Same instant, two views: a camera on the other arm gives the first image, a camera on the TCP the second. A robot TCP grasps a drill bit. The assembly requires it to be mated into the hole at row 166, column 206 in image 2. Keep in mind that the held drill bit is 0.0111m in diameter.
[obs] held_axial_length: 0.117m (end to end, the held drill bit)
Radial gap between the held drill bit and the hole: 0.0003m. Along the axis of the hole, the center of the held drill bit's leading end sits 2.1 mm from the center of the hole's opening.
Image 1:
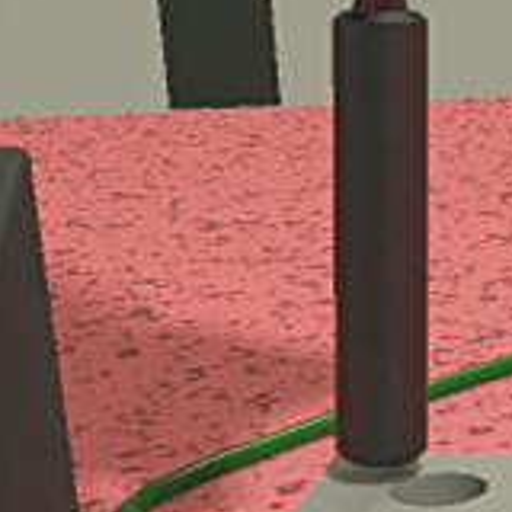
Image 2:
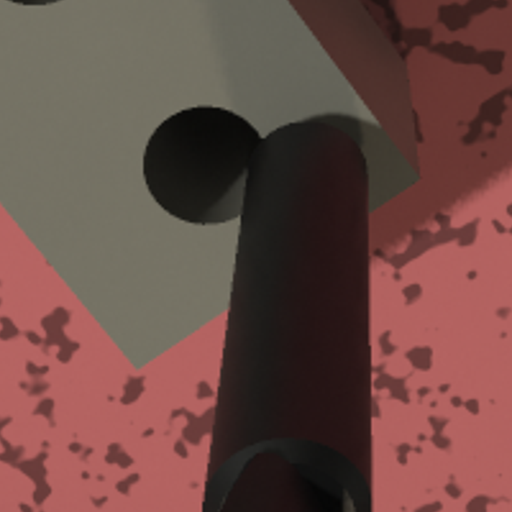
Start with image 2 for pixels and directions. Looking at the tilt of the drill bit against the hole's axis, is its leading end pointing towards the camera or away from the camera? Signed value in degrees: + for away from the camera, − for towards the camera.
-5.6

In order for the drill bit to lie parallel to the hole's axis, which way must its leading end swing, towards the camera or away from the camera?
away

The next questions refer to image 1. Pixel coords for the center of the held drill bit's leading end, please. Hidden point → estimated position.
(381,457)

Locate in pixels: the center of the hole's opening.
(438,489)

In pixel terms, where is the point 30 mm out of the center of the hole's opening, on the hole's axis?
(419,237)

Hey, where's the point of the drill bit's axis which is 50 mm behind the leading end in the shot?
(380,33)

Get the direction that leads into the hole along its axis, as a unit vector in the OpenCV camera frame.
[0.07, 0.96, 0.26]

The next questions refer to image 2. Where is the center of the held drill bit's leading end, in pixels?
(308,171)

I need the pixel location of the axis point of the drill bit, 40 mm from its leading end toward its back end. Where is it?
(293,412)

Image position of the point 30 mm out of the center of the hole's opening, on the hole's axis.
(176,297)

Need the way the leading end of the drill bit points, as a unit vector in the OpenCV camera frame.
[-0.07, -0.33, 0.94]

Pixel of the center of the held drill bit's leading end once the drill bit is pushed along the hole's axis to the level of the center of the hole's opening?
(308,163)

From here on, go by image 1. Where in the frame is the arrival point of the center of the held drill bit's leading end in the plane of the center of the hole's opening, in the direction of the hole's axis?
(382,474)
